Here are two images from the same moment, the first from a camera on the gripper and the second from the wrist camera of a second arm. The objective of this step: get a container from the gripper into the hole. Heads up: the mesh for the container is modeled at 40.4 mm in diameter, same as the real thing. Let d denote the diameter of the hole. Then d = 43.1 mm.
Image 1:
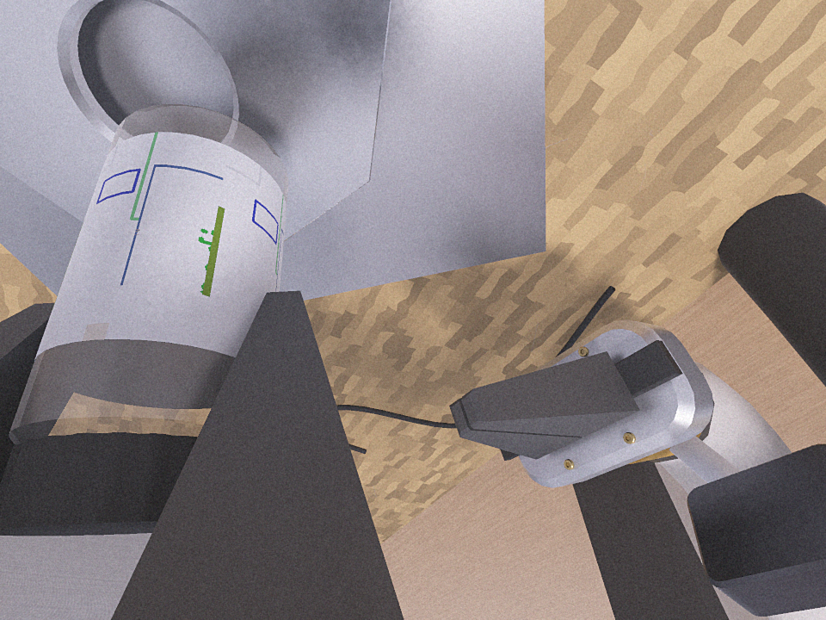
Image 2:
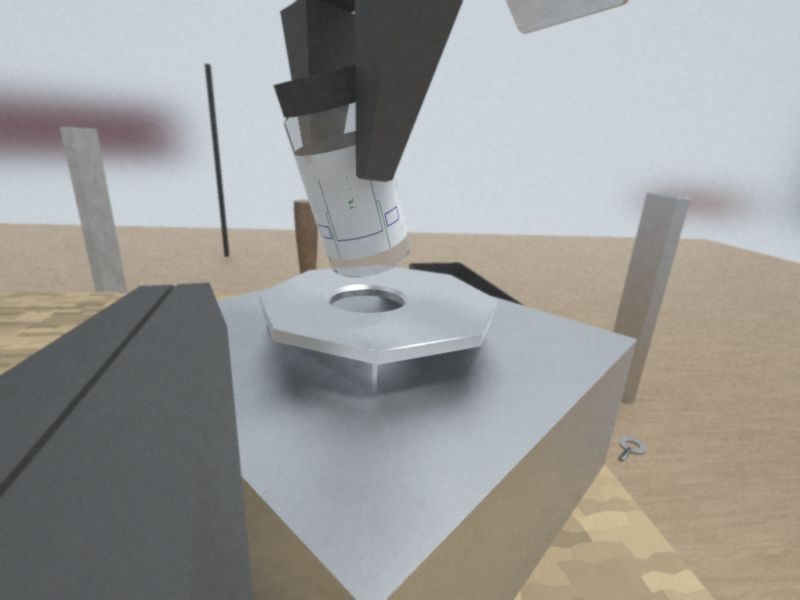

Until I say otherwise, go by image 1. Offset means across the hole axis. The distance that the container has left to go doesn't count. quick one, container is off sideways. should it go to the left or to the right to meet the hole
to the left
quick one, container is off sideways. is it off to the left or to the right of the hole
to the right
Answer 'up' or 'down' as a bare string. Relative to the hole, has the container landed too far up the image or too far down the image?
down
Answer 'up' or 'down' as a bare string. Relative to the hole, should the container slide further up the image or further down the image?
up
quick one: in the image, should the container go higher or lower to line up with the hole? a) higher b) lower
a
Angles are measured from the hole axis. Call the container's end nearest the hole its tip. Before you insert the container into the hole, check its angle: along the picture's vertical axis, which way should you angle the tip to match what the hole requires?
Down
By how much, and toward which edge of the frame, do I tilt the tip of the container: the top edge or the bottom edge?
18.3° toward the bottom edge
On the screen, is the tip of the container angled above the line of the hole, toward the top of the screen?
Yes
